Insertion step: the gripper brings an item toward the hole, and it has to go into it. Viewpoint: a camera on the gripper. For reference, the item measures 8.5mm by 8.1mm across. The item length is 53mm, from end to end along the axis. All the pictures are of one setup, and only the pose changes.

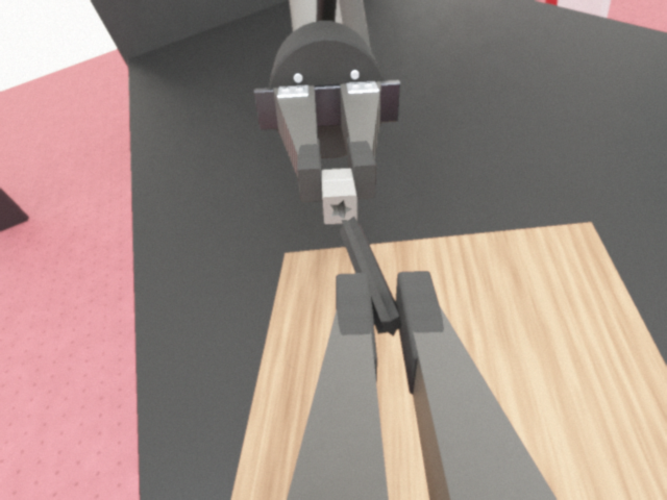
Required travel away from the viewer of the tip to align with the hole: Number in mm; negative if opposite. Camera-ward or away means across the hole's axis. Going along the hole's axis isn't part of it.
-1
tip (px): [349, 225]
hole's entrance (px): [340, 210]

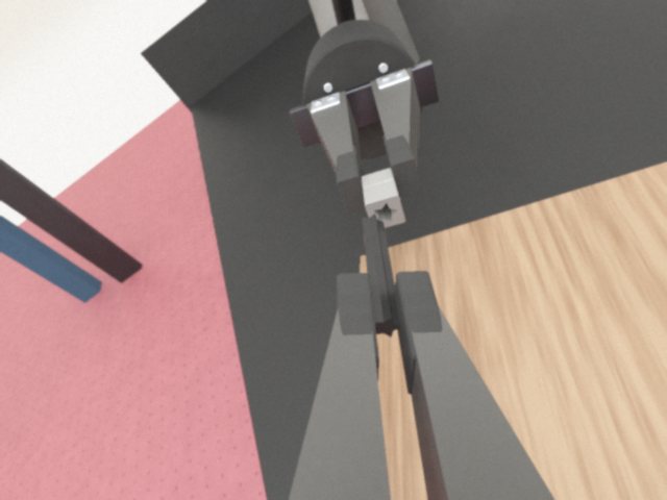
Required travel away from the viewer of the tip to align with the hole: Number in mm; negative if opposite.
0
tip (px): [371, 222]
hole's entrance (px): [385, 213]

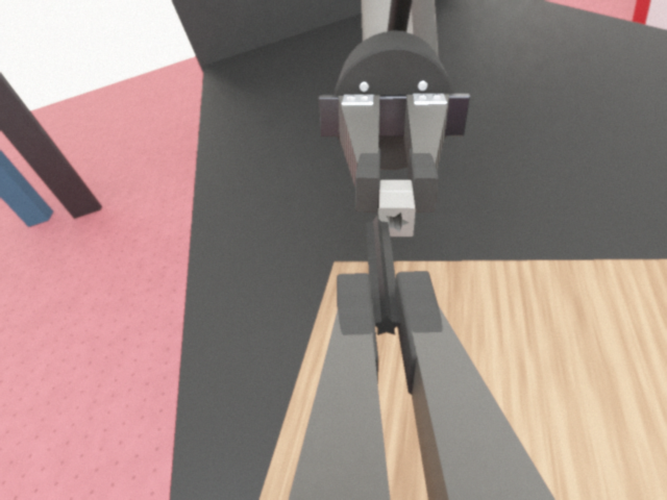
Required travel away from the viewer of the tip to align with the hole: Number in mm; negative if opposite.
-1
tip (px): [377, 225]
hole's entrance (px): [396, 222]

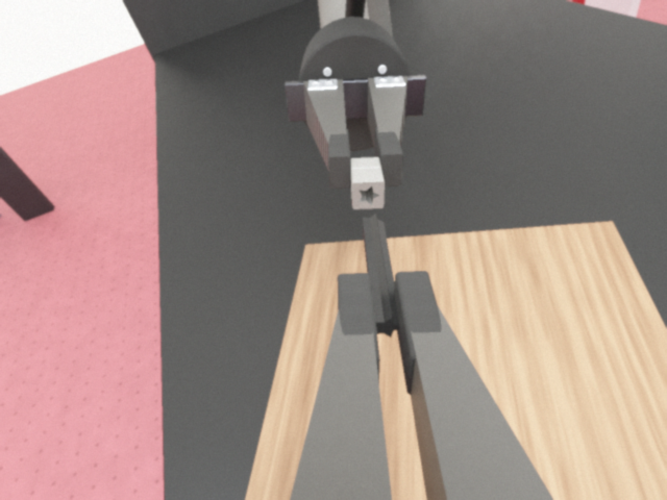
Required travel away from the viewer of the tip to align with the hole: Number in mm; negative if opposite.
0
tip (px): [372, 222]
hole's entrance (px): [368, 195]

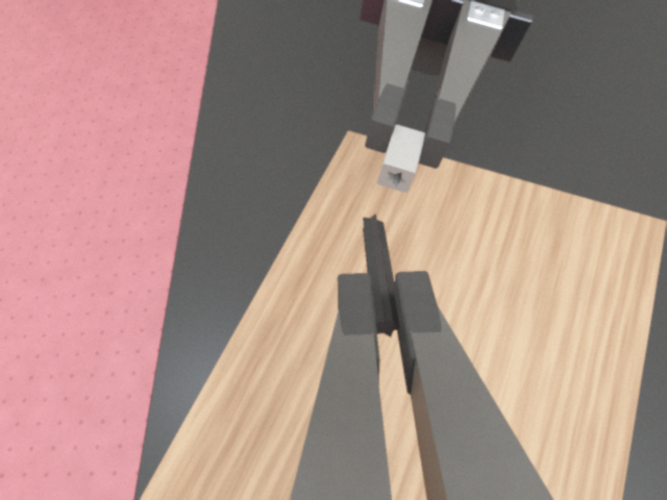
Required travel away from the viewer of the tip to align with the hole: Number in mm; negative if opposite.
-4
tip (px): [372, 222]
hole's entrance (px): [395, 178]

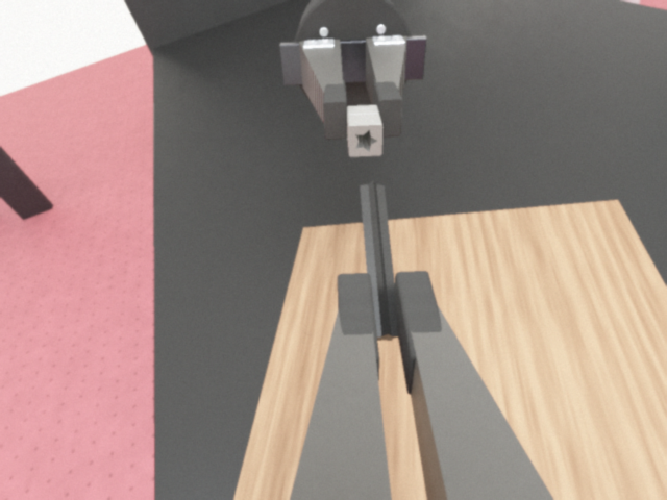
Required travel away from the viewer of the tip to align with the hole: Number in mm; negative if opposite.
-5
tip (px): [371, 187]
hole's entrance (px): [365, 141]

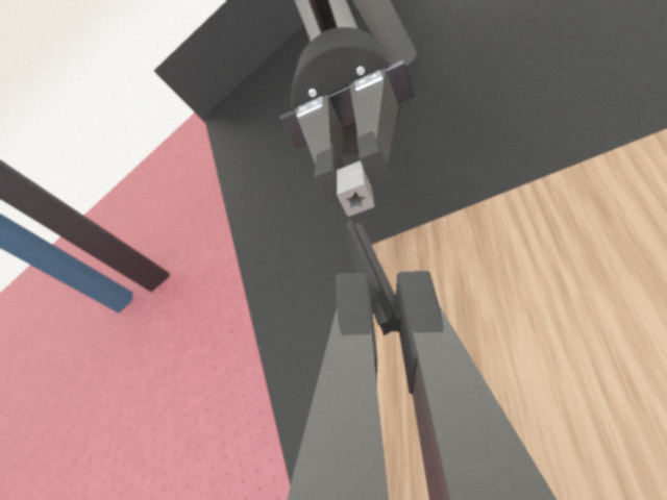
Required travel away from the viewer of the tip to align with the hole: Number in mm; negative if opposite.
6
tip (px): [350, 228]
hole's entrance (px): [355, 200]

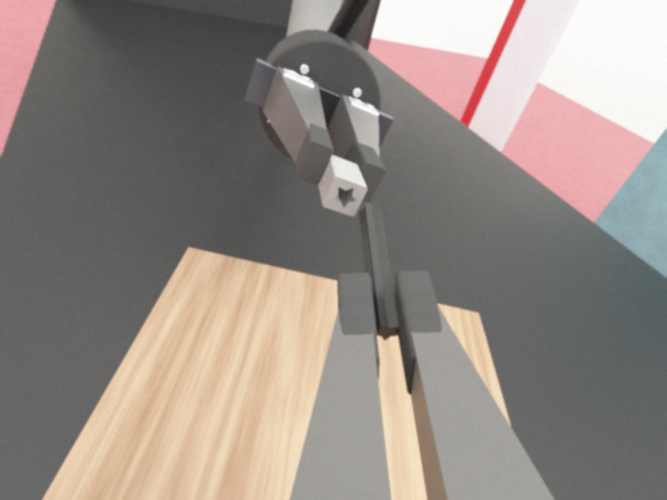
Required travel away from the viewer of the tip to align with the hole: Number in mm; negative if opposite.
-7
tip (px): [370, 209]
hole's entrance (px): [344, 197]
